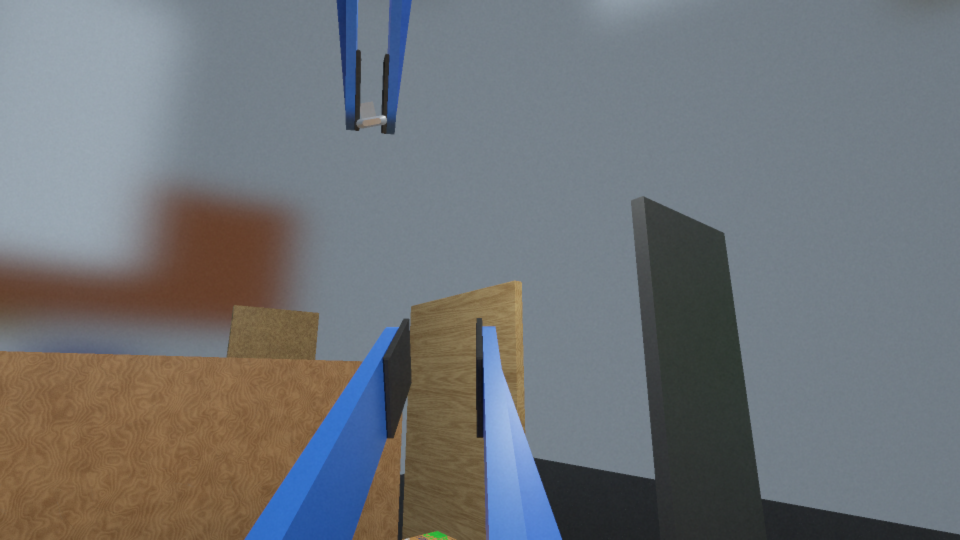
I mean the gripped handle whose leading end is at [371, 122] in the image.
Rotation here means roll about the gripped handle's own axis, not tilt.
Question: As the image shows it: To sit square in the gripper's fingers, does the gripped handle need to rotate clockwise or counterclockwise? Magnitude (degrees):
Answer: 15.4 degrees clockwise
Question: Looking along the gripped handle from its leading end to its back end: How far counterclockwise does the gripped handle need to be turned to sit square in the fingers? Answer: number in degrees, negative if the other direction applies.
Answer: -15.4
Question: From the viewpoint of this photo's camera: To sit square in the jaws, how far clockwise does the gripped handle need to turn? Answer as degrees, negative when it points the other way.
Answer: +15.4
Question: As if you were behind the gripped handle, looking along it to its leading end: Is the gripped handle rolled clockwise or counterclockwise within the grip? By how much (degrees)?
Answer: 15.4 degrees clockwise
